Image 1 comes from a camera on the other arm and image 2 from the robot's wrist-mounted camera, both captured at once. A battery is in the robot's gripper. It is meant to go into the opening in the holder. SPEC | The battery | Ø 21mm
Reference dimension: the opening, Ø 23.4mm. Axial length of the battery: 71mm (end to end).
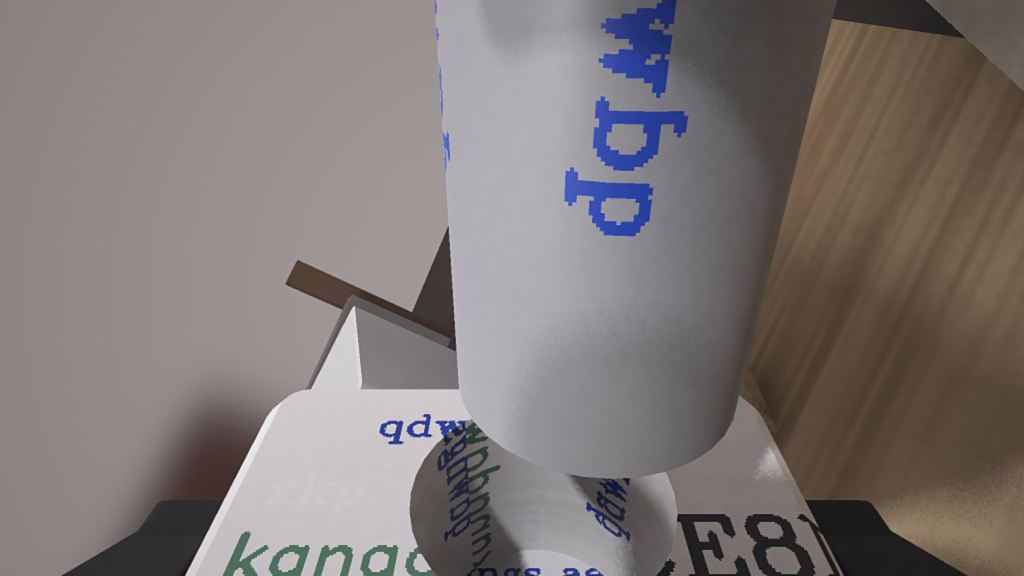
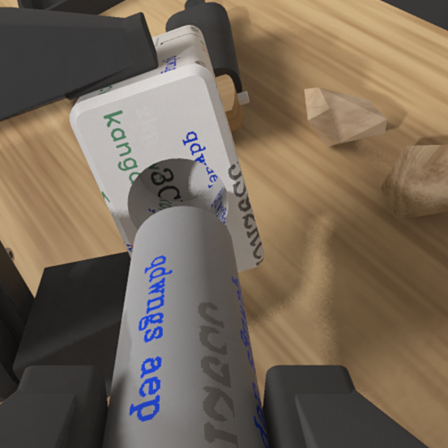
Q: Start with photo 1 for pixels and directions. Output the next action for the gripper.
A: Move the battery 3.7 mm left. Then push it straight in.
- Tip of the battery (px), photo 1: [594, 377]
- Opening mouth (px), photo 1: [542, 492]
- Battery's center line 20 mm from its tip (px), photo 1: [615, 117]
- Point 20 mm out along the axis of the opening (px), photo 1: [549, 301]
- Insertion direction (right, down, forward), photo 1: [0.00, 0.86, 0.51]
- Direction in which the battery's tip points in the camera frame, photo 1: [0.00, 0.86, 0.51]
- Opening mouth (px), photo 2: [177, 205]
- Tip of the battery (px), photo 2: [183, 249]
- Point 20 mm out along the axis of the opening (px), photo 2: [177, 253]
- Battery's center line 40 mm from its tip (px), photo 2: [184, 406]
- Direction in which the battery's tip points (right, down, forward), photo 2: [0.02, -0.49, 0.87]
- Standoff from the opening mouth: 13.1 mm
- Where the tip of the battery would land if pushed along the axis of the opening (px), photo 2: [182, 218]
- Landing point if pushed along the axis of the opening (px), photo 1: [584, 492]
